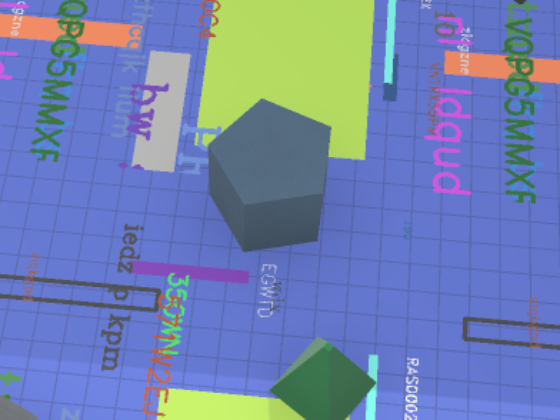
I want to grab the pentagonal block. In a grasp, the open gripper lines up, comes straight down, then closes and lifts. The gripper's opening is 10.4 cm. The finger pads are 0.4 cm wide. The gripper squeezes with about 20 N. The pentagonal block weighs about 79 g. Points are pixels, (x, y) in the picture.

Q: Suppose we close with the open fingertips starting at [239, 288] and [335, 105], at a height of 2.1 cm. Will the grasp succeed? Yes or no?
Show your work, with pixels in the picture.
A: Way in: clear.
The fingers overlap it by 2.3 cm from their tips.
Width at the pads: 4.6 cm
Once gripped, the pads press on it about 20° from head-on.
Weight: about 79 g
Center of mass: [272, 178], 1.0 cm horizontally from the middle of where it's gripped
The pads can hold that.
Answer: Yes
